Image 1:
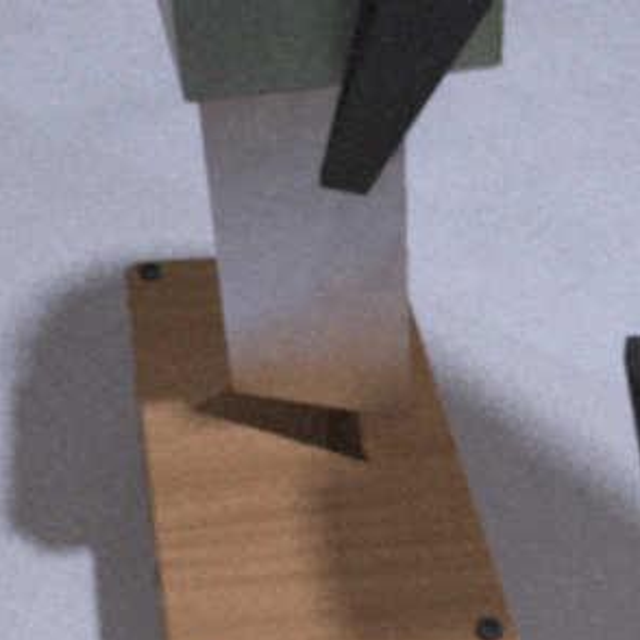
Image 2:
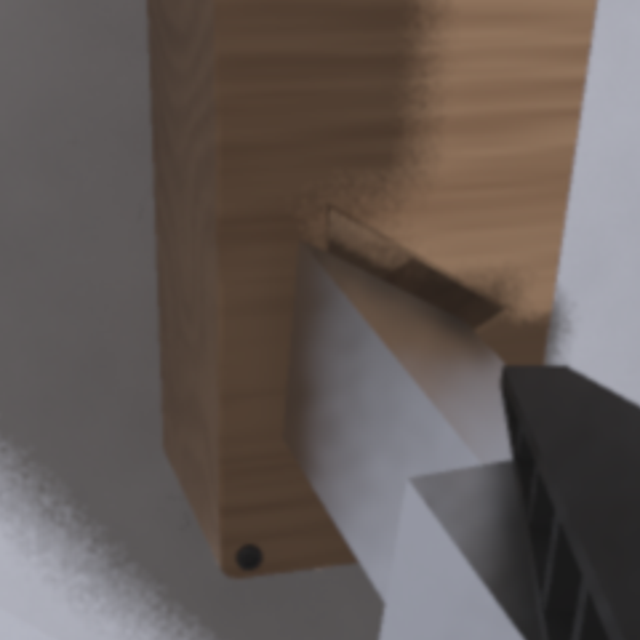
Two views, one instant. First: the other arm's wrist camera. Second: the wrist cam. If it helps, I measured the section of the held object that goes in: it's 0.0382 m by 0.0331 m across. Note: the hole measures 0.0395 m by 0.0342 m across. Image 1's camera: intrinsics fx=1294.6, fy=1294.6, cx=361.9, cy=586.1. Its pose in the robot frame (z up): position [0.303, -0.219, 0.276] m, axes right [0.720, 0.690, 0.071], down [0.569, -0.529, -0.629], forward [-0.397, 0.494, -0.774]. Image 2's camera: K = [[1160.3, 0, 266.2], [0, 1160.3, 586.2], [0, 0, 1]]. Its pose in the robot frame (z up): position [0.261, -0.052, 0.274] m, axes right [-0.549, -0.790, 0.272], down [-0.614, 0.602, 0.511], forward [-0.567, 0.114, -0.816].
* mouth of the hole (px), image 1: (296, 397)
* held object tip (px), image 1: (338, 381)
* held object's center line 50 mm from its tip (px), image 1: (324, 148)
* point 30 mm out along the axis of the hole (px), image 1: (301, 281)
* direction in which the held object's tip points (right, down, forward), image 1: [0.04, 0.75, 0.66]
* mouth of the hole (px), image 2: (388, 321)
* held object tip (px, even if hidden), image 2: (347, 333)
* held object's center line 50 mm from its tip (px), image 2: (483, 507)
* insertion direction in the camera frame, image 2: [-0.27, -0.51, 0.82]
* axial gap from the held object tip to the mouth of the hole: 3 mm
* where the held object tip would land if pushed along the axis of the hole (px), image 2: (341, 326)
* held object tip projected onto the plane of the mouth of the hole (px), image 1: (337, 393)

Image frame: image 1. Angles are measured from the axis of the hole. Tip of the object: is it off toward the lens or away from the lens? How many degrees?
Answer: Toward the lens, 9°

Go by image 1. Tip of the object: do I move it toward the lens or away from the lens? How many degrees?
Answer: Away from the lens, 9°

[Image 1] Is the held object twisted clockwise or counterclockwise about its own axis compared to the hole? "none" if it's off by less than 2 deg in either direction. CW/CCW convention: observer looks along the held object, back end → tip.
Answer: none

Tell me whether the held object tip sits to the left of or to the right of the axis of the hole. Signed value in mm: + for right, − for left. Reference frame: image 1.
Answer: 8

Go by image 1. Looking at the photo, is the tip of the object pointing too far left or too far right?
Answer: It's pointing too far right.

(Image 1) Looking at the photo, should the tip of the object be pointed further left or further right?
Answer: It should be pointed further left.
